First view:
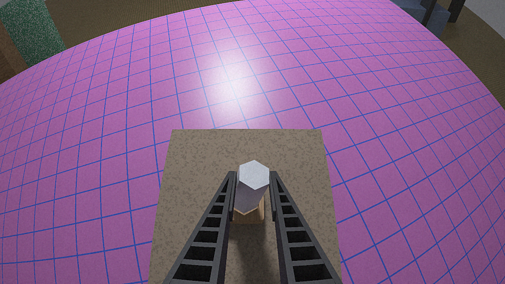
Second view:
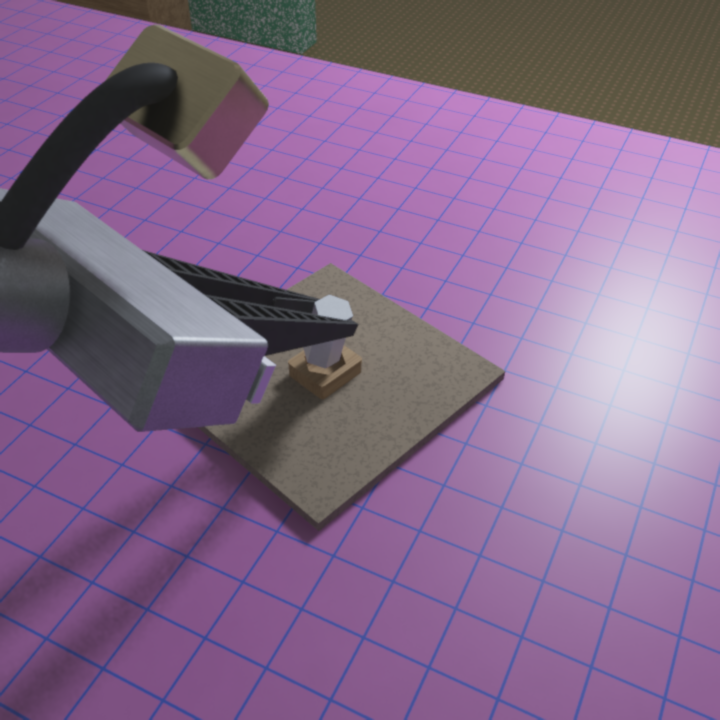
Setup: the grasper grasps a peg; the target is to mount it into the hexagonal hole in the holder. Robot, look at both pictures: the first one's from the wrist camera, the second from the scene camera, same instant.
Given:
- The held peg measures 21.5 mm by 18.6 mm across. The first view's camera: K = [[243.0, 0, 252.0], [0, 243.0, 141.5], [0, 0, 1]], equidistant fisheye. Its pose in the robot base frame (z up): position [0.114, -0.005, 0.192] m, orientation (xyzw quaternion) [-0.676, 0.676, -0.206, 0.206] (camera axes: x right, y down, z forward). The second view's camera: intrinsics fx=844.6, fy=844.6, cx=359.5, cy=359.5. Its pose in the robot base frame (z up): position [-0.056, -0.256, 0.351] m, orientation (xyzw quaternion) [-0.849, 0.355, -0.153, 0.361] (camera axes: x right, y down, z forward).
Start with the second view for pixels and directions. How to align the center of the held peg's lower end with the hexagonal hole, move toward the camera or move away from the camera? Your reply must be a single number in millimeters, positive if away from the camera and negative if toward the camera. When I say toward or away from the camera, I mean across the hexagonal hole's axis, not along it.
2
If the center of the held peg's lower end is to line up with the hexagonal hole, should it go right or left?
Right
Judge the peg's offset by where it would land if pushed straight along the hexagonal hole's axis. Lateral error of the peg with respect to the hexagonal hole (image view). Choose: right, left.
Left
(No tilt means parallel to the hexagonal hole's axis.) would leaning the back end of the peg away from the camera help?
yes
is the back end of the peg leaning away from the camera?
no
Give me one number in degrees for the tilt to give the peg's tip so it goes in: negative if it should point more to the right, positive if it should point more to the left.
-12°
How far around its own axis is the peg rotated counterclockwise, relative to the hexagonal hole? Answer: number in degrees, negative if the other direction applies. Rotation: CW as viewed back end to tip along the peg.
0
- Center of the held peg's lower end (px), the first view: x=243, y=200
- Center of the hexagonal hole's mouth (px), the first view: x=244, y=199
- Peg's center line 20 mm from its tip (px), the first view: x=249, y=187
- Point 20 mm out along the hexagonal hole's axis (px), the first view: x=243, y=189
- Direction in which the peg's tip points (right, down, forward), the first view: [-0.21, 0.62, 0.75]
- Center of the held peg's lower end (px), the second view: x=321, y=354
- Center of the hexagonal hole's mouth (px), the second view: x=325, y=360
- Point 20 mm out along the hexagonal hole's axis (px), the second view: x=324, y=334
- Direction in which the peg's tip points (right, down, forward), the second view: [-0.22, 0.65, 0.73]
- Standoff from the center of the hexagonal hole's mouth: 6 mm
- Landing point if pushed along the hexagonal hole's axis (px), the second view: x=321, y=362
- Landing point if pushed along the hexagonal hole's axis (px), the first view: x=244, y=202
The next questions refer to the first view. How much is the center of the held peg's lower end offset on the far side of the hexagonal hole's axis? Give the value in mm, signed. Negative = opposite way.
-3
